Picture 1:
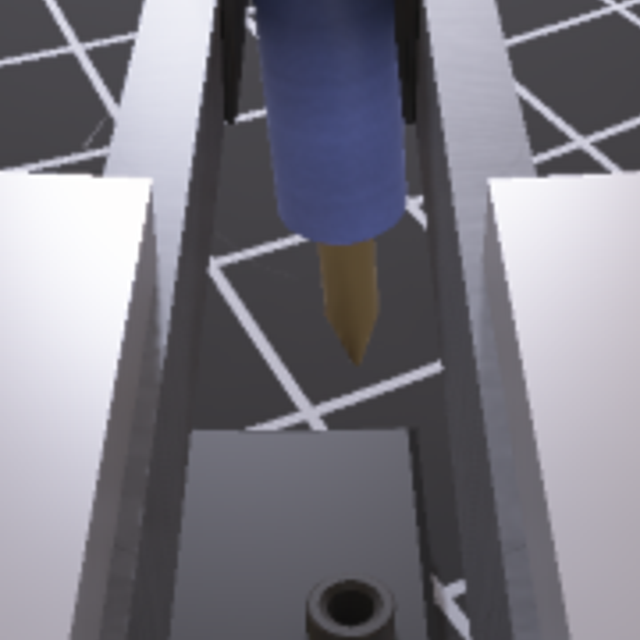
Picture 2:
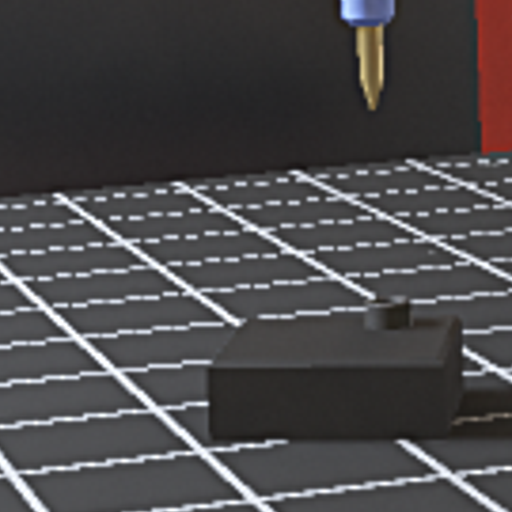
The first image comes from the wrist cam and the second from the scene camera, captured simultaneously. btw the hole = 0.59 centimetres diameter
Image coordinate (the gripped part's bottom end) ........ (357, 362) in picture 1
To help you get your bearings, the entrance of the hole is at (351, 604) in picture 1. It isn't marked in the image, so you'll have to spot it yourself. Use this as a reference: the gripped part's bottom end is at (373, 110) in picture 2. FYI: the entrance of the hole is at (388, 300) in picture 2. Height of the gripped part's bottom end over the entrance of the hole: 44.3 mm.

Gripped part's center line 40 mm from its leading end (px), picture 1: (328, 45)
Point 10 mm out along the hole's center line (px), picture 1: (352, 560)
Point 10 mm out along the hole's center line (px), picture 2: (386, 257)
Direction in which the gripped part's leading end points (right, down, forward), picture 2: [0.05, 0.97, 0.22]
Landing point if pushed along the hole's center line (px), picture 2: (381, 300)
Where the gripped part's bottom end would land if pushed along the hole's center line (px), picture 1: (350, 593)
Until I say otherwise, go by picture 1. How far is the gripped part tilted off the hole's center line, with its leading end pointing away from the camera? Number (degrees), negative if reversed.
0.8
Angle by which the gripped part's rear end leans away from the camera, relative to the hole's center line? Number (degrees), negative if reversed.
-0.8
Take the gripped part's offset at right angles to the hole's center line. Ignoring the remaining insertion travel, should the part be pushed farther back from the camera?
No.
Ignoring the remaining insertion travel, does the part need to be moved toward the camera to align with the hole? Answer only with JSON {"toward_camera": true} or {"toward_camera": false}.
{"toward_camera": true}
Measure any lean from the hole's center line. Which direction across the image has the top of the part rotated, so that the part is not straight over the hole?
Left
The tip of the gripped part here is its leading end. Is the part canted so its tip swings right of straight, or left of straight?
Right
